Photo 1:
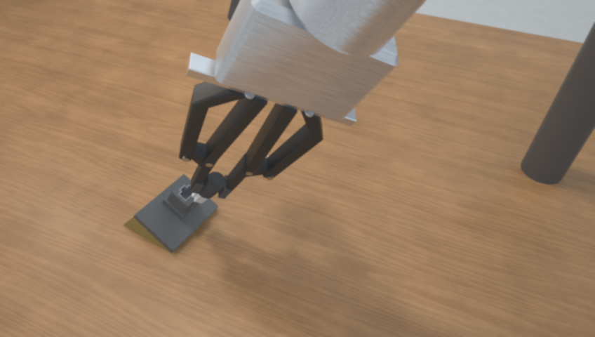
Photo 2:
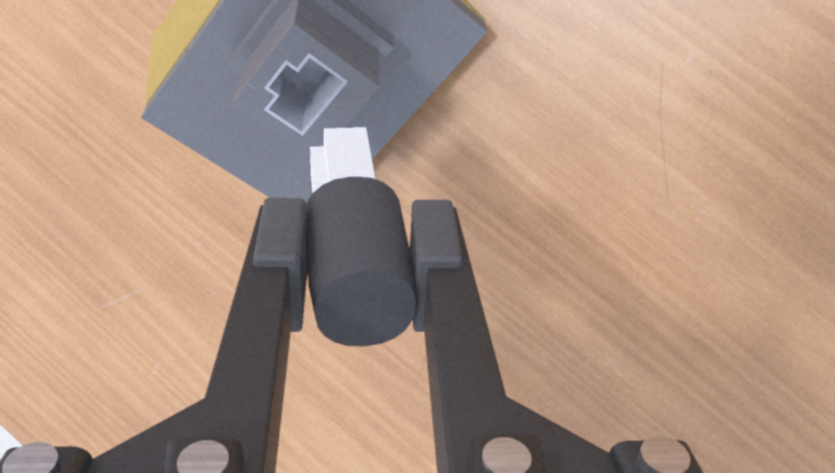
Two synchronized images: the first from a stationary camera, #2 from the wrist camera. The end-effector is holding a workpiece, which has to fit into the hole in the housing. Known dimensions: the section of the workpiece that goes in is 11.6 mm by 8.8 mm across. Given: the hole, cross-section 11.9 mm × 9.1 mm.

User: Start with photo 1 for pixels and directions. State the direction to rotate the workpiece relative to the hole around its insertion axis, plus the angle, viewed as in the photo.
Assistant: clockwise, 37.3°
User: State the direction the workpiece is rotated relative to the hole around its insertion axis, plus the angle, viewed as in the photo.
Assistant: counterclockwise, 37.3°
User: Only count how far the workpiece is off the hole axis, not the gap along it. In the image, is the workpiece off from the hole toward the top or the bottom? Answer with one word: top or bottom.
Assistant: bottom
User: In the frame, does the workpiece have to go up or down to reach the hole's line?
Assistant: It has to go up in the frame.
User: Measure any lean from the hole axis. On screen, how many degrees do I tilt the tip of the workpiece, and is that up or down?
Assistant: 4.3°, down
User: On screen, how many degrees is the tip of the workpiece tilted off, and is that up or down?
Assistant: 4.3°, up
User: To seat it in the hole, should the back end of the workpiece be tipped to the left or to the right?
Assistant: left
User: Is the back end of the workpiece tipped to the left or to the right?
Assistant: right
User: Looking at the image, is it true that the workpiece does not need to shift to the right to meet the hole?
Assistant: Yes
